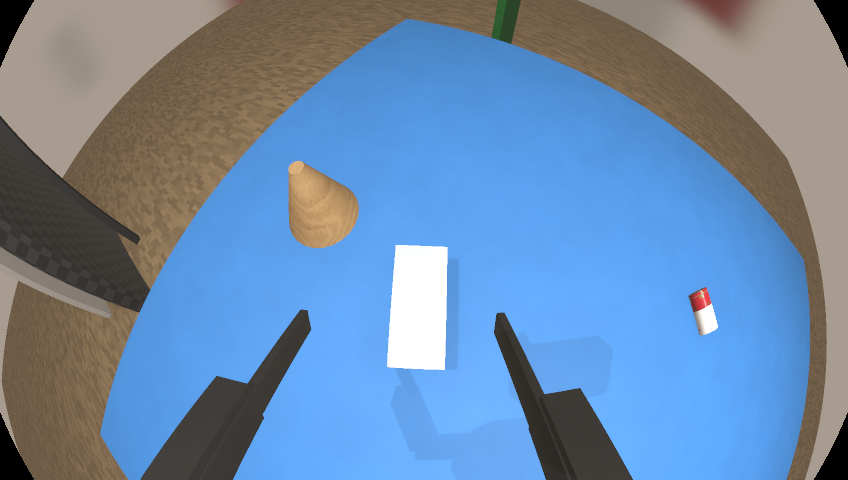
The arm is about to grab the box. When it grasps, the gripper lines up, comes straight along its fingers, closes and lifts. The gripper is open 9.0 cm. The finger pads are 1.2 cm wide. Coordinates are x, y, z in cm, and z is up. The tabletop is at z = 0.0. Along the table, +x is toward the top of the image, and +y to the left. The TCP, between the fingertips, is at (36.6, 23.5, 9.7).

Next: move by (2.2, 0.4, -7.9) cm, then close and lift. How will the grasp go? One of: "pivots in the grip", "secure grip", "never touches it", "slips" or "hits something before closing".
secure grip

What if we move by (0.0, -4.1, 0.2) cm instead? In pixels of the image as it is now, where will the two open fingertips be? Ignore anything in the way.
(391, 323) and (570, 316)

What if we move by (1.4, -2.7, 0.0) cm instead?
(364, 294) and (543, 291)

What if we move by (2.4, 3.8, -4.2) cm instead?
(285, 290) and (416, 294)

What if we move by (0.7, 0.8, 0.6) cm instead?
(291, 301) and (479, 305)
